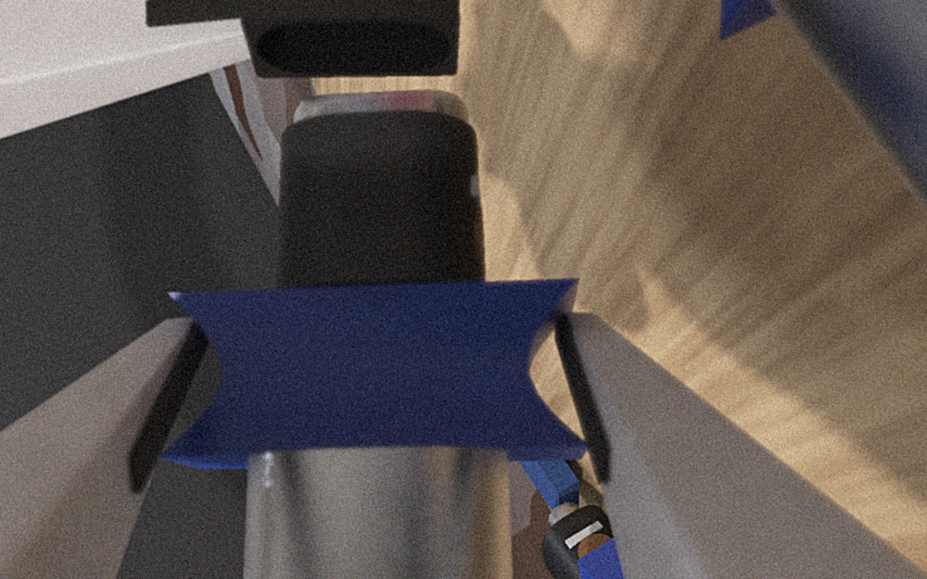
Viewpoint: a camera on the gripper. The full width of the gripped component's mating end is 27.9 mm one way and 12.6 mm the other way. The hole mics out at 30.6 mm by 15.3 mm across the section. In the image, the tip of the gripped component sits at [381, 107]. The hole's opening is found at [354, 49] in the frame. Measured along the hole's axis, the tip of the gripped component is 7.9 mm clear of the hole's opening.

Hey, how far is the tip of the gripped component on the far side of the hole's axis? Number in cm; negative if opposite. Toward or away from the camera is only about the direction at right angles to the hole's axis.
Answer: 0.5
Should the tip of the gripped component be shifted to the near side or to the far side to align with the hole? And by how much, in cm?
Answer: near side, 0.5 cm
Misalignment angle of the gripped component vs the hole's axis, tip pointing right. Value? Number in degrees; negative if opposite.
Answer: 0
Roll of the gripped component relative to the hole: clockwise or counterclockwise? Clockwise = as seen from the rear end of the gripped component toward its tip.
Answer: counterclockwise
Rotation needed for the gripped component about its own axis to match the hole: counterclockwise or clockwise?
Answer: clockwise
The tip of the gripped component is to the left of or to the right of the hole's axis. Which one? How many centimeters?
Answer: right, 0.4 cm
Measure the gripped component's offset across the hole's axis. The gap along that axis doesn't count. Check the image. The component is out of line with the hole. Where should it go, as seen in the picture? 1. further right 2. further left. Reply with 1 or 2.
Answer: 2
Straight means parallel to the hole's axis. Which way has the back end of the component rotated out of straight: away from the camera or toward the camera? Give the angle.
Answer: Away from the camera, 4°
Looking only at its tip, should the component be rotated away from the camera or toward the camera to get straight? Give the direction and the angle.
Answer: Away from the camera, 4°
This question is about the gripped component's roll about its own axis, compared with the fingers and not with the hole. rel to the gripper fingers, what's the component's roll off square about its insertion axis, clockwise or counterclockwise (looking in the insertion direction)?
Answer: counterclockwise
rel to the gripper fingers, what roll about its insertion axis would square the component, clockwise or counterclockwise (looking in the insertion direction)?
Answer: clockwise
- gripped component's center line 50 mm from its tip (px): [381, 425]
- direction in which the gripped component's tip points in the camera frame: [-0.02, -0.95, 0.32]
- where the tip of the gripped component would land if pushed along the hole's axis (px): [381, 64]
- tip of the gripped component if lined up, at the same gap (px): [353, 92]
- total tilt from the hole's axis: 4°
